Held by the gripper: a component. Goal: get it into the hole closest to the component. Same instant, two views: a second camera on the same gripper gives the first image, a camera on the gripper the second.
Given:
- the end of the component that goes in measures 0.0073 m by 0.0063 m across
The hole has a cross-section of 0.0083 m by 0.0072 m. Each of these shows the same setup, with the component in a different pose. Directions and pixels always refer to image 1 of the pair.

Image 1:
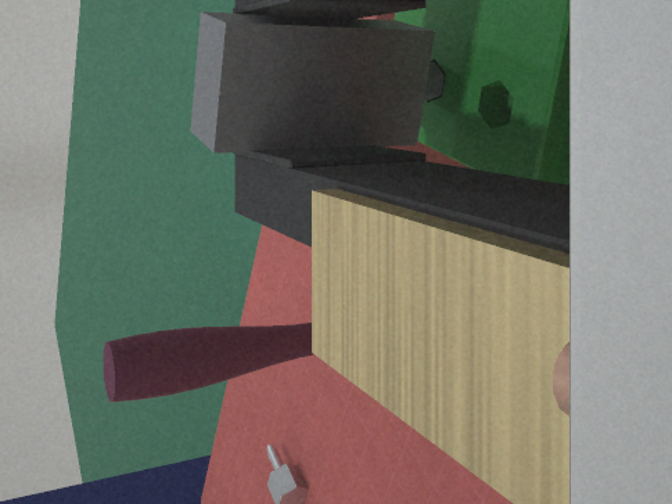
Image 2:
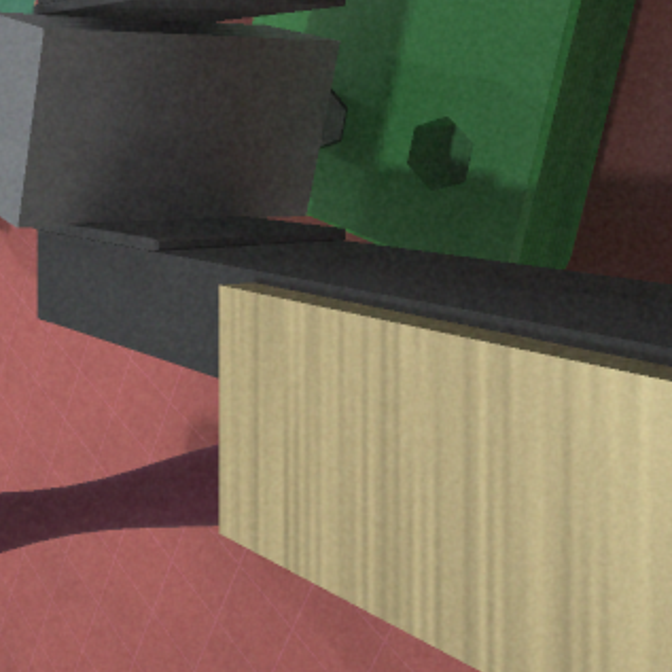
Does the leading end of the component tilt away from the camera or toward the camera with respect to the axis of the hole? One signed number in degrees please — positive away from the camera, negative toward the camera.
0
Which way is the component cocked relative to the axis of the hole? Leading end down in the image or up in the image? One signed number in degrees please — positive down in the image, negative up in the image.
0
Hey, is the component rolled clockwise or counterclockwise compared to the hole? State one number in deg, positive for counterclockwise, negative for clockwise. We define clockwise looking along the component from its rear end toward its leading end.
0
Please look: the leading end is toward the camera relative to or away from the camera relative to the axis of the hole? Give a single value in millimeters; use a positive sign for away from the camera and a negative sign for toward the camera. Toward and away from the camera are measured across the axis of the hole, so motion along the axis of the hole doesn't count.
-0.5
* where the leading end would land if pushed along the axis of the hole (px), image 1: x=433, y=81

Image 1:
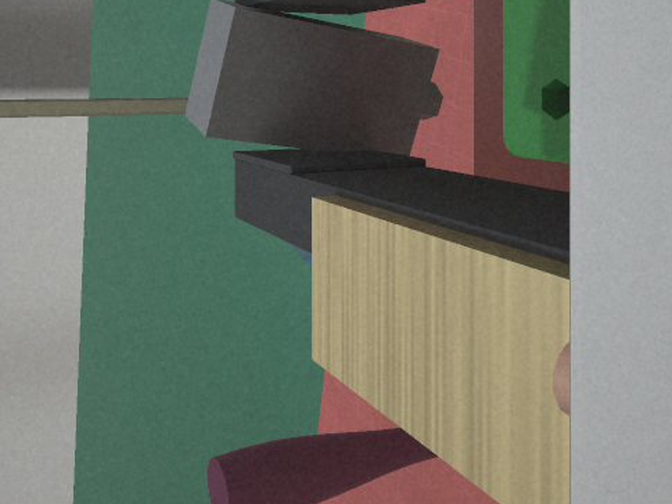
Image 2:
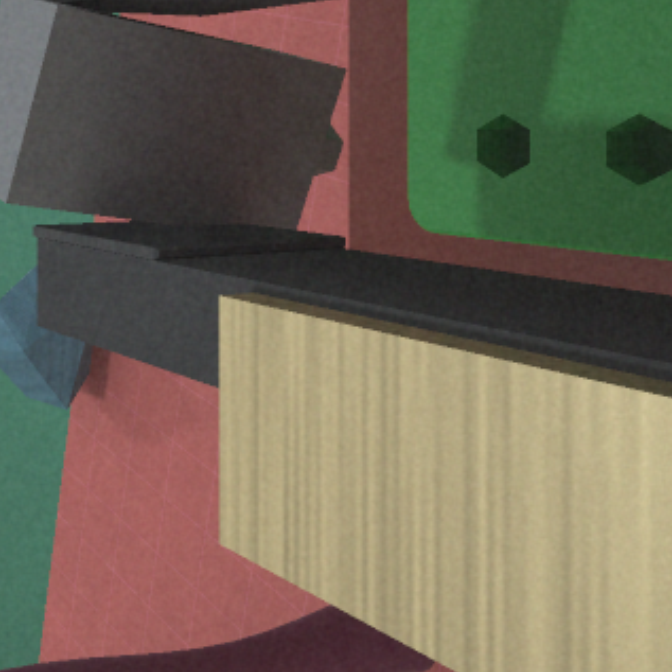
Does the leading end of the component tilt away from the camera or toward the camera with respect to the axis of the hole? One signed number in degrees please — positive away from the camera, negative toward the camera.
1
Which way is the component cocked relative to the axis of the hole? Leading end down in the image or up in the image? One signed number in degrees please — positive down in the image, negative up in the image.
8
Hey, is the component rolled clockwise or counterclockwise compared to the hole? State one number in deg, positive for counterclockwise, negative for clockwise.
-14
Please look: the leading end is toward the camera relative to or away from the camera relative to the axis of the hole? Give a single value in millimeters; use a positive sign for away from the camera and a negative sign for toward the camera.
2.2
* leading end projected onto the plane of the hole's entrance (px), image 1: x=547, y=100

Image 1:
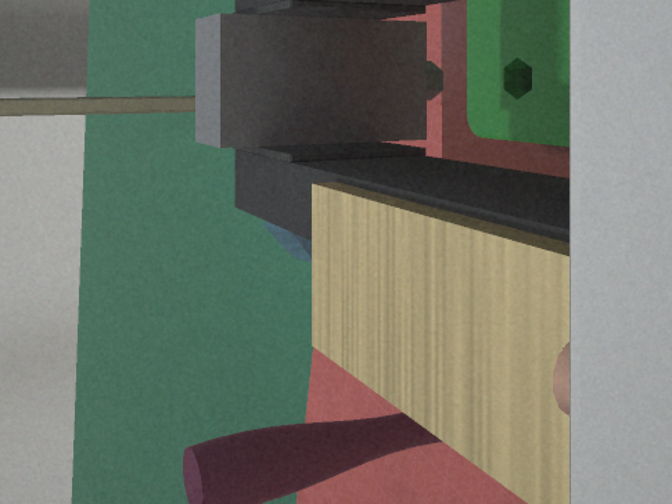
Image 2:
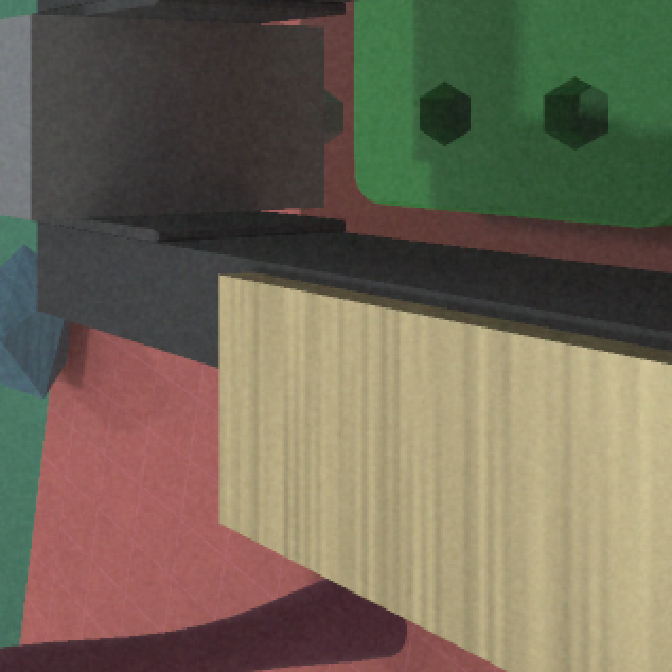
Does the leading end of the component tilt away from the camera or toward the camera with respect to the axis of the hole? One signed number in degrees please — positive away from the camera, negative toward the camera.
0
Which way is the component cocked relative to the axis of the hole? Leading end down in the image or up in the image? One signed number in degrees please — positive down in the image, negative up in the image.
0
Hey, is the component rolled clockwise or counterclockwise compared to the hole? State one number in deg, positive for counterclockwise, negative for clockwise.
0
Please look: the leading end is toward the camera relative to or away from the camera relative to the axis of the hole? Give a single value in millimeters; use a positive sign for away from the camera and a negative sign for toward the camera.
0.0
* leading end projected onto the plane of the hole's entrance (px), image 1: x=517, y=80

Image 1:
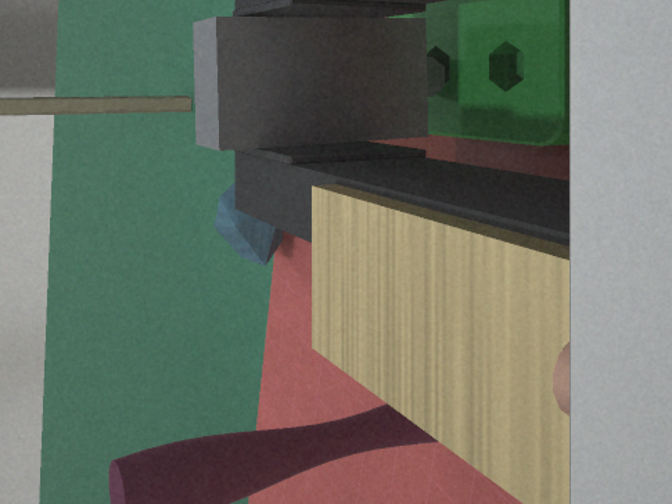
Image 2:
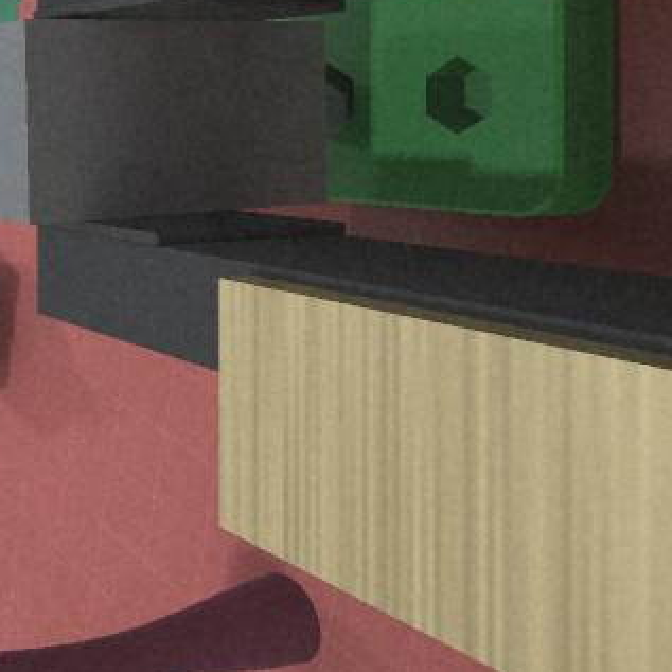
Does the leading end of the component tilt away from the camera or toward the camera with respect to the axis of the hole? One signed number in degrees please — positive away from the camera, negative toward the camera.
-4
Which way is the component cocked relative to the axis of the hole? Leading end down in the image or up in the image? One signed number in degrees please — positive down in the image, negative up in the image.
-2
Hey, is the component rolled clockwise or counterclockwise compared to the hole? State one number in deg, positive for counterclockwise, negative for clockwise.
0
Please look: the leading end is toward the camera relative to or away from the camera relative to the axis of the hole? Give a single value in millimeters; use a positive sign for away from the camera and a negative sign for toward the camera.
-0.1
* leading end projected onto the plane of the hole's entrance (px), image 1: x=435, y=76

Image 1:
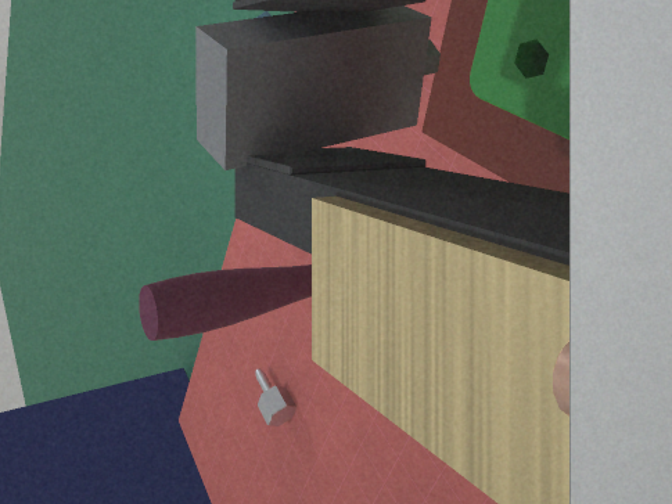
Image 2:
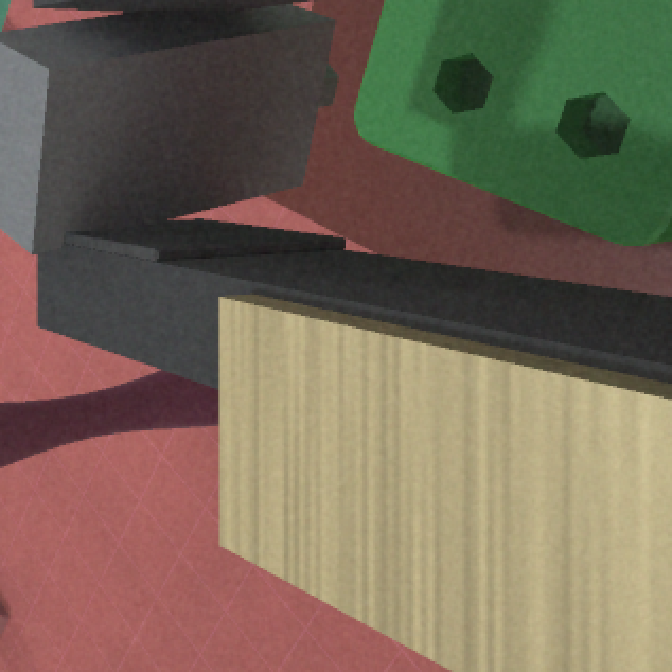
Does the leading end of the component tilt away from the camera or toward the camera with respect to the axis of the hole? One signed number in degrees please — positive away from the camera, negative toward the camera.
-3
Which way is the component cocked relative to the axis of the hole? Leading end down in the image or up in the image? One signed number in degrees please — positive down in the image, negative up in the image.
-7
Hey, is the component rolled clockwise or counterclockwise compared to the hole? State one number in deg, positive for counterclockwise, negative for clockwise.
-2
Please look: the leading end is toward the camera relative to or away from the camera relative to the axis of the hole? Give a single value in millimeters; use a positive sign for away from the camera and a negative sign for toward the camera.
1.9
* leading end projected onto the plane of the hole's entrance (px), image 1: x=523, y=55

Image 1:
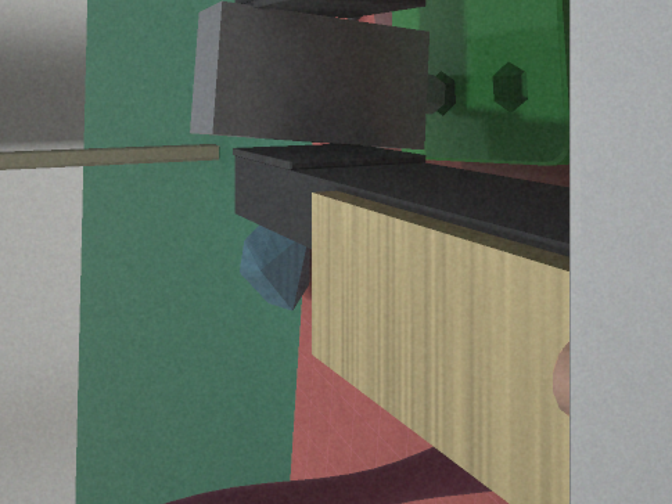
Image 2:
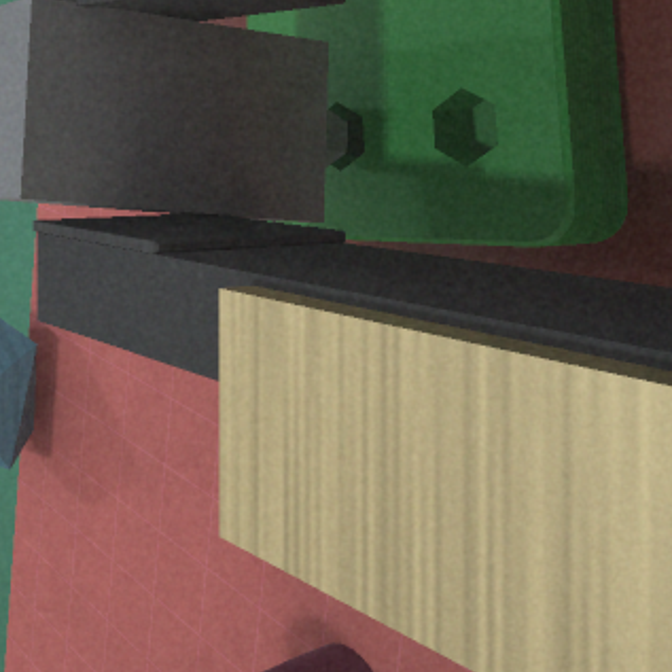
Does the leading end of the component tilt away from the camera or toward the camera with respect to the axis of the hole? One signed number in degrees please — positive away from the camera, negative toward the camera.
-2
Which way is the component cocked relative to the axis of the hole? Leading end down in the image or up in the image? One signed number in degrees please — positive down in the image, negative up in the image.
6
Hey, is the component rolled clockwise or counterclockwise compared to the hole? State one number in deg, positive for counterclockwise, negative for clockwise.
-1
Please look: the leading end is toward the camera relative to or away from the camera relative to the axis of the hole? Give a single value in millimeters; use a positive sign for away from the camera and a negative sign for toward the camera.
0.4
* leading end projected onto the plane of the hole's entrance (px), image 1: x=440, y=94
